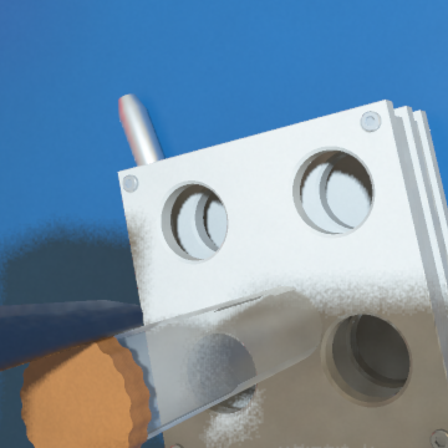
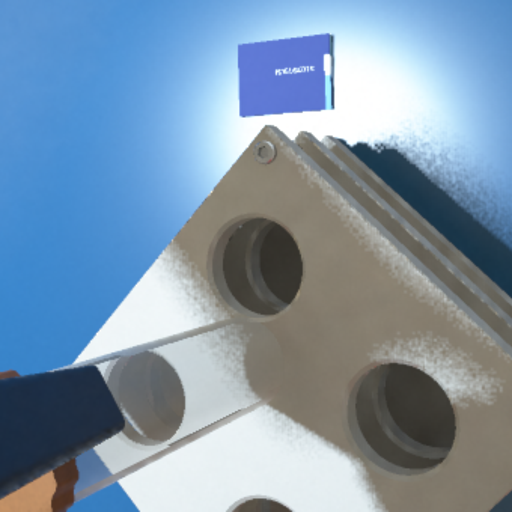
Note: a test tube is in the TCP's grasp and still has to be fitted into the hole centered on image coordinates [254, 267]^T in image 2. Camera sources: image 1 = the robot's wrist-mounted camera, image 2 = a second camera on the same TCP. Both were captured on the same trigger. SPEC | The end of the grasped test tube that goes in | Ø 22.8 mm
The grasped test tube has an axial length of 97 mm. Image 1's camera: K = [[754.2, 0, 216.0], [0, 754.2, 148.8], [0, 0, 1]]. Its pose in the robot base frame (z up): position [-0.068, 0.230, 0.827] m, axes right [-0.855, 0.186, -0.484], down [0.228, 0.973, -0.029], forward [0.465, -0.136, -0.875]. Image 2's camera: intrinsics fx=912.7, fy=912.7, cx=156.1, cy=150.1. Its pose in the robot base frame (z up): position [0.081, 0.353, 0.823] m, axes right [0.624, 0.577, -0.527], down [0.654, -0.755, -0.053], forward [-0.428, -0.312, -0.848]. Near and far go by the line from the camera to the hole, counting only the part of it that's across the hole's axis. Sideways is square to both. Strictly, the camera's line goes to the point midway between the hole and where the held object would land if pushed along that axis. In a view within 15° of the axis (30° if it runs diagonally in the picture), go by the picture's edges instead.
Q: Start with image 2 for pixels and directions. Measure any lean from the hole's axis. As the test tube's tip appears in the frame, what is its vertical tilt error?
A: Tip tilted up
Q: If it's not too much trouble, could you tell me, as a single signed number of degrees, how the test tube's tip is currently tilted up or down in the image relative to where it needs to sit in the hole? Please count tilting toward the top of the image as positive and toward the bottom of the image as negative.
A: +1.7°
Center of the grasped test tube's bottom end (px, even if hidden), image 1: (288, 323)
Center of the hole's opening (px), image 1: (365, 359)
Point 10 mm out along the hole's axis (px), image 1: (354, 366)
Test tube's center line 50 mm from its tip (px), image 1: (201, 357)
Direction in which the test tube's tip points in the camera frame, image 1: [0.51, 0.03, 0.86]
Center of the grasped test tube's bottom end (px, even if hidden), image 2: (244, 362)
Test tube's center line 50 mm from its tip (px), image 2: (139, 404)
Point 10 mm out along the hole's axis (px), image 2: (237, 269)
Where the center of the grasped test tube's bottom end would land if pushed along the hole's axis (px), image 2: (264, 355)
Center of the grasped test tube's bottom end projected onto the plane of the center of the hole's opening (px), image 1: (303, 316)
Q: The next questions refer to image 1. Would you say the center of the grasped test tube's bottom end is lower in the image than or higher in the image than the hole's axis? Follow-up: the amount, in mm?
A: Higher, 20 mm
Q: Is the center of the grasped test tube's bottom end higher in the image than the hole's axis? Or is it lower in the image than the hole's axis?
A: Higher
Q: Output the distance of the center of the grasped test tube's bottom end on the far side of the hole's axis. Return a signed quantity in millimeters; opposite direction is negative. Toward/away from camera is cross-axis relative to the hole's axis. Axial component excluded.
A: +12
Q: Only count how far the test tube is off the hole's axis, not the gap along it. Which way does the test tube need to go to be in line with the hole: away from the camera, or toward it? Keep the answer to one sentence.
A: It needs to go toward the camera.
